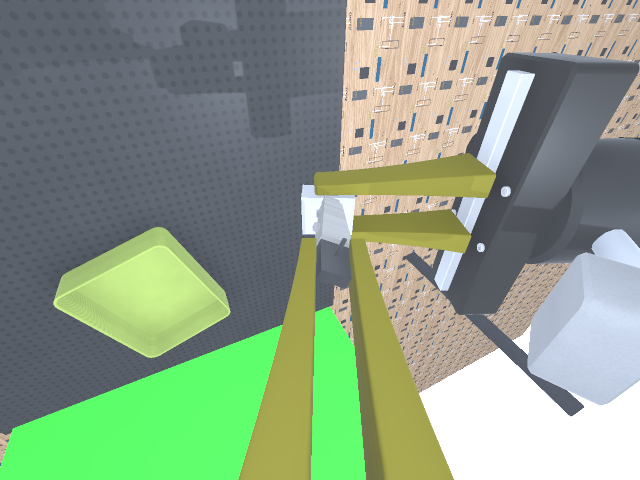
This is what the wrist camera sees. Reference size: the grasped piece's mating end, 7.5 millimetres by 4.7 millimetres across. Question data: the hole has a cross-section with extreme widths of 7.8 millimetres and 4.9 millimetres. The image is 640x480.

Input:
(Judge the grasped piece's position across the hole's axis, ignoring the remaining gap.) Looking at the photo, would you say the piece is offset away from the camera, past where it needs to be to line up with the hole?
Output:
No
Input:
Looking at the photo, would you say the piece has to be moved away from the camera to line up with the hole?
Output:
Yes
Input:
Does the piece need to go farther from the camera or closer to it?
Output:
Farther from the camera, by 8 mm.
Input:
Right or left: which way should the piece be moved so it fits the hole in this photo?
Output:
left
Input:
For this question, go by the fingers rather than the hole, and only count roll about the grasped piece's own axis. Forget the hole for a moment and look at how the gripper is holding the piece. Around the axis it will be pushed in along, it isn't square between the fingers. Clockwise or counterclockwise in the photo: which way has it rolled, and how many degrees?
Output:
clockwise, 21.7 degrees
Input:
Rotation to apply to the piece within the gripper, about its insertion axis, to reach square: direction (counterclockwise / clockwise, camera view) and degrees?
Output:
counterclockwise, 21.7°
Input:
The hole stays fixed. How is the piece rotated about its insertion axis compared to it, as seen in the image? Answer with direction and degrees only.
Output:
clockwise 21.7 degrees
